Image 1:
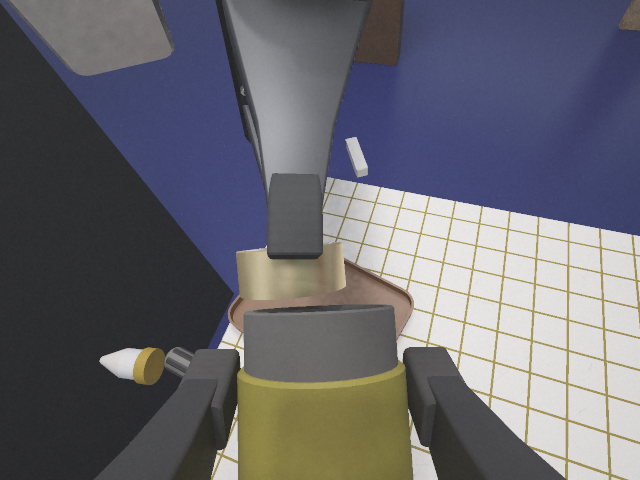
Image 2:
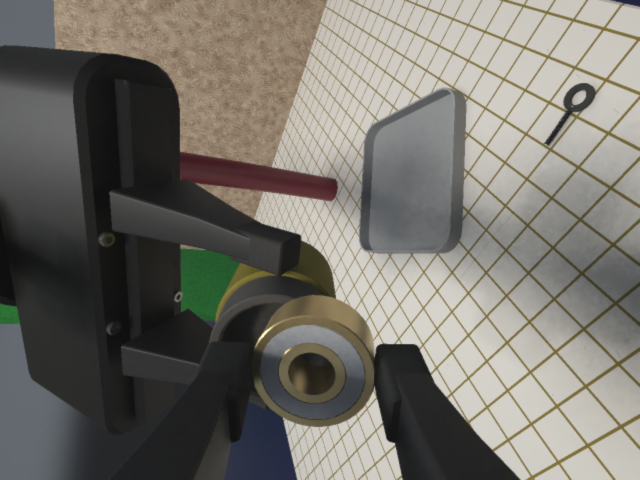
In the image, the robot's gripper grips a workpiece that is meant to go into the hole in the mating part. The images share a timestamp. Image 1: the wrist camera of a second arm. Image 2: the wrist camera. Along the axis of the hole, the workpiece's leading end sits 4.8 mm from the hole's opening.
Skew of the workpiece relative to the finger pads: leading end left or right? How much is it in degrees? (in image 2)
right, 9 degrees
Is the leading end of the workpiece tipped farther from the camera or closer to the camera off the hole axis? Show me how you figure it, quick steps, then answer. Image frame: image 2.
Leading end at x=318, y=347
10 mm back along its center line: x=312, y=369
If it were straight, that would be at x=319, y=372
The difference has a component of 2.1 px closer to the camera
At about 3.6 px/mm, that's 2.1 / 3.6 = 0.6 mm
Its rear end leans asin(0.6 / 10) = 3° that way, so its leading end points farther from the camera
Answer: farther
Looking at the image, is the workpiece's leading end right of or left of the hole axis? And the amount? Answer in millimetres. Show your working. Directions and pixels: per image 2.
Leading end at x=318, y=347, hole at x=273, y=353
Gap along the axis ≈ 4.8 mm
Pushed straight in, it lands at x=317, y=336
Its miss has a component of 43.0 px right
Scale that way ≈ 3.64 px/mm
Offset = 43.0 / 3.64 = 11.8 mm
Answer: right, 11.8 mm
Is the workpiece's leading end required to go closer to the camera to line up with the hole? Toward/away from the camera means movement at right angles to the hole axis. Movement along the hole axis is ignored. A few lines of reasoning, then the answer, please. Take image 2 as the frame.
Image 2: leading end at x=318, y=347, hole at x=273, y=353
Image 1: leading end at x=293, y=289, hole at x=318, y=308
Let g be the gap along the axis, d the offset away from image 2's camera, and s the offset to the right in image 2
s ≈ 11.8 mm
In image 2 it looks -3.0 mm out along the axis: 0.58 g + 0.81 d - 0.08 s = -3.0
In image 1 it looks 5.3 mm out along the axis: 1.0 g + 0.04 s = 5.3
Solving: g = 4.8 mm, d = -6.0 mm
Answer: no
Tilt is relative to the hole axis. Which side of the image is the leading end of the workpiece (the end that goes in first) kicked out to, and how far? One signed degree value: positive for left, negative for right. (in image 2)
-9°
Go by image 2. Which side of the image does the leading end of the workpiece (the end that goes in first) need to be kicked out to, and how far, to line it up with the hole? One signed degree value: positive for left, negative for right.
9°
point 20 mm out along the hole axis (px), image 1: x=315, y=226
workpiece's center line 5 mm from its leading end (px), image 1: x=291, y=271
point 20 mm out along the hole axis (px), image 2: x=264, y=407
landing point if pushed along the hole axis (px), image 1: x=294, y=307
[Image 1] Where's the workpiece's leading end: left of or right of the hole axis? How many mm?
left, 6.3 mm
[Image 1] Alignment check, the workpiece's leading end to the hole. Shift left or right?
right
